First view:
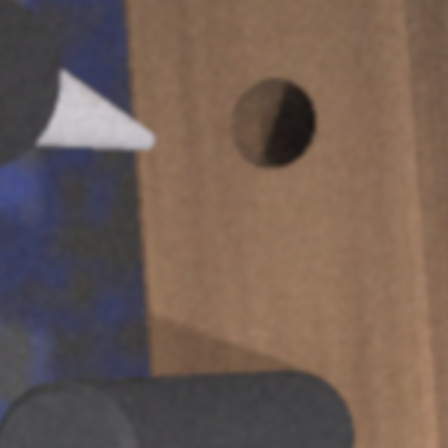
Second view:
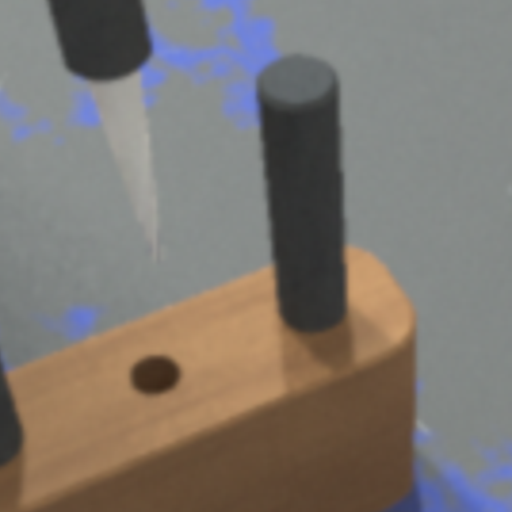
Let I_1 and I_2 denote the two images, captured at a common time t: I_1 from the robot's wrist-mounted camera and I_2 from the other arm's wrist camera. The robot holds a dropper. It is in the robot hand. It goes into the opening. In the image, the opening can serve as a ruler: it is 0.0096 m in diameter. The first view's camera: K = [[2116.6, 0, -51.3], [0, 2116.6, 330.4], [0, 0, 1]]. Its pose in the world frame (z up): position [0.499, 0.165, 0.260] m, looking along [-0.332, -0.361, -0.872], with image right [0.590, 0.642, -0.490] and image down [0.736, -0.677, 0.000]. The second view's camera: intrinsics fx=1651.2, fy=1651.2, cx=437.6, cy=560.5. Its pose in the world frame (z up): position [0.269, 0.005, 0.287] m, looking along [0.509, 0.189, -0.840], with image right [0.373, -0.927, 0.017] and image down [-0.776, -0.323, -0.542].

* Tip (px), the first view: (145, 140)
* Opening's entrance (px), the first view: (273, 123)
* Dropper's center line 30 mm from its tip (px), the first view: (28, 99)
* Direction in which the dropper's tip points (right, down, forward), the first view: [0.40, 0.02, 0.92]
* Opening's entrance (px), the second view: (155, 375)
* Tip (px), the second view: (157, 258)
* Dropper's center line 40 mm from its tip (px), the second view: (108, 56)
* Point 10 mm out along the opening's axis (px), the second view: (148, 339)
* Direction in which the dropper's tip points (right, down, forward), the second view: [0.05, 0.61, 0.79]
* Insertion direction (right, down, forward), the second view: [-0.02, 0.54, 0.84]
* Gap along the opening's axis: 30 mm
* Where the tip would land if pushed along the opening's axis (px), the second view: (178, 372)
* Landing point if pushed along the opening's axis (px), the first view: (262, 162)
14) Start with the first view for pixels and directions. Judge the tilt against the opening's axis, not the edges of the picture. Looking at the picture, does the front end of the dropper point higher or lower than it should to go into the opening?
lower
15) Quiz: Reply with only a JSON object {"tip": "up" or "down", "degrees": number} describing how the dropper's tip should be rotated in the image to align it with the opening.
{"tip": "up", "degrees": 3}
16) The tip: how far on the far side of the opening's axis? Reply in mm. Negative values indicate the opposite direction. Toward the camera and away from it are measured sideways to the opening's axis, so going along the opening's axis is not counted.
0
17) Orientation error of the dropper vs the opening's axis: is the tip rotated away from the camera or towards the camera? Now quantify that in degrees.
Away, 6°
